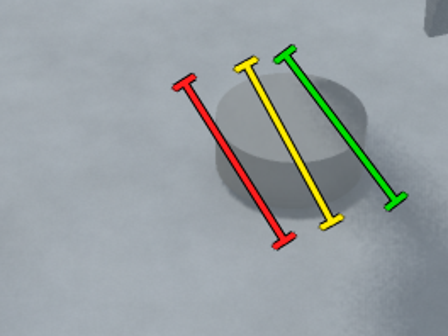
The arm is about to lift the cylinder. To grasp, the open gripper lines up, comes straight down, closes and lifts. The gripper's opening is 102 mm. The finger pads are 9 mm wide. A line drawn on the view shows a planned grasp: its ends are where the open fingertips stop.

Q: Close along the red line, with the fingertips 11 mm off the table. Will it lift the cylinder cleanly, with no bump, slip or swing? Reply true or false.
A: false
